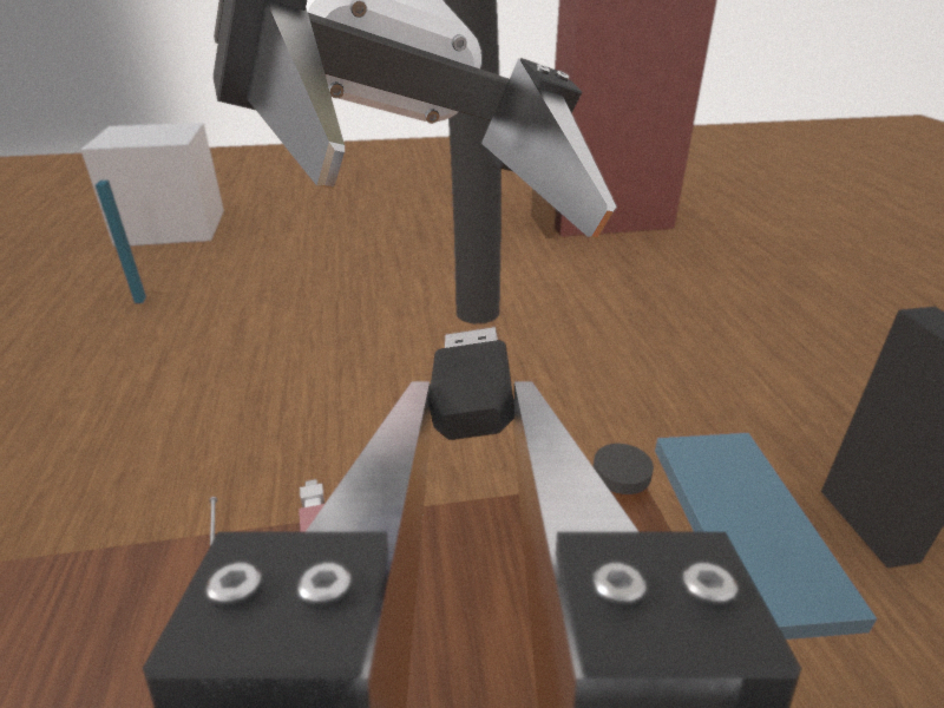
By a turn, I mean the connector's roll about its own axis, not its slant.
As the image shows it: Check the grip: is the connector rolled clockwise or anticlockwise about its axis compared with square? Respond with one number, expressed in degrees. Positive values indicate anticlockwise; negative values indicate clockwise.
9
